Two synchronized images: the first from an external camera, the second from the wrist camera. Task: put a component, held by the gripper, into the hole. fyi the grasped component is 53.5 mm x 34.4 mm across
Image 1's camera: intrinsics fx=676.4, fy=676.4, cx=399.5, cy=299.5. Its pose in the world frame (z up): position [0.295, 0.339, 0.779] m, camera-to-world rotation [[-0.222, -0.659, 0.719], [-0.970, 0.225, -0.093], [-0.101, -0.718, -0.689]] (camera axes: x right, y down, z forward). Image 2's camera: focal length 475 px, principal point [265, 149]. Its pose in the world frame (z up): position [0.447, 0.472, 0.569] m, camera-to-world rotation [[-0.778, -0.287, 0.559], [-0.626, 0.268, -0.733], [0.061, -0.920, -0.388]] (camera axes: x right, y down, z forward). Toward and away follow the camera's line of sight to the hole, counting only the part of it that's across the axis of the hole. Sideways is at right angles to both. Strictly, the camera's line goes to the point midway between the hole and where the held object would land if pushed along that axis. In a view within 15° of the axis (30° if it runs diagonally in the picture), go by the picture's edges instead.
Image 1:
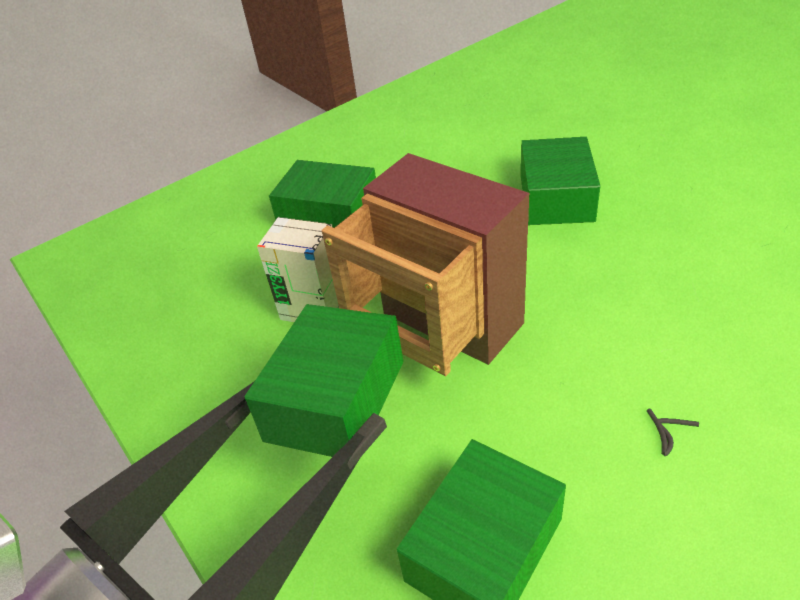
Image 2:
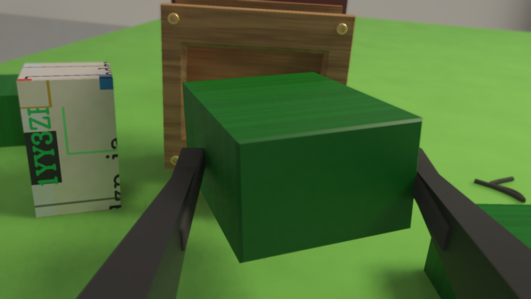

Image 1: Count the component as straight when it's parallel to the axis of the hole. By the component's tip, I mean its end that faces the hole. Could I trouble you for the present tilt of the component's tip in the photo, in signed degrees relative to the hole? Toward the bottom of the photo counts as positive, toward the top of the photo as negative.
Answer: -13°
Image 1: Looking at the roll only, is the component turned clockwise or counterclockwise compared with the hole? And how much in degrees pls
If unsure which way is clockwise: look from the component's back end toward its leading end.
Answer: Counterclockwise, 3°
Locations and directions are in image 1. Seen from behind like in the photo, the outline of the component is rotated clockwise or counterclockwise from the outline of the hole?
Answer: counterclockwise
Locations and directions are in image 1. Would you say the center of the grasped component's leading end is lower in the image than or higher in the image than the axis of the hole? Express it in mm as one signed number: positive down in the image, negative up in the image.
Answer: 1
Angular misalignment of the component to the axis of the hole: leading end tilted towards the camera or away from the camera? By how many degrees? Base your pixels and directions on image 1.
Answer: Away, 15°
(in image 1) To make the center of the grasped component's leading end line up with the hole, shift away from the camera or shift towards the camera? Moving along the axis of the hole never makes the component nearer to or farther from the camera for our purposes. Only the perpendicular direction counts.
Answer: Towards
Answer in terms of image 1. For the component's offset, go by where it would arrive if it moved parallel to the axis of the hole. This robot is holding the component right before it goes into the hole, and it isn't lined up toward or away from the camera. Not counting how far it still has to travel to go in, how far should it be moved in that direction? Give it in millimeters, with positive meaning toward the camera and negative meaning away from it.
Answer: +2 mm
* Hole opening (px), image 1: [383, 303]
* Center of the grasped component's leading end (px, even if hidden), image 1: [355, 332]
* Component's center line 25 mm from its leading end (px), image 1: [338, 362]
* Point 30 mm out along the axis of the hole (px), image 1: [349, 335]
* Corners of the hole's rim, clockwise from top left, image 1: [338, 258], [421, 297], [427, 348], [349, 309]
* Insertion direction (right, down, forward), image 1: [0.61, -0.59, 0.52]
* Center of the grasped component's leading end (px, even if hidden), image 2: [250, 118]
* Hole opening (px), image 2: [252, 96]
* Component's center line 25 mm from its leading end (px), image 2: [272, 137]
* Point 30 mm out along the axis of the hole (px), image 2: [250, 118]
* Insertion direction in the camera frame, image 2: [0.00, -0.39, 0.92]
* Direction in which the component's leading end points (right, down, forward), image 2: [-0.34, -0.32, 0.89]
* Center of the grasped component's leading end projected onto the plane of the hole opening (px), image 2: [252, 100]
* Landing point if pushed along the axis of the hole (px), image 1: [383, 305]
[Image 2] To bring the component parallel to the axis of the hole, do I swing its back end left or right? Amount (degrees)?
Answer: Left, 19°
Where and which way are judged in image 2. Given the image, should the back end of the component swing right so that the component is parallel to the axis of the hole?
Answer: No
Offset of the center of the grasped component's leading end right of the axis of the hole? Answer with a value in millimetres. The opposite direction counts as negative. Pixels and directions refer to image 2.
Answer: 0
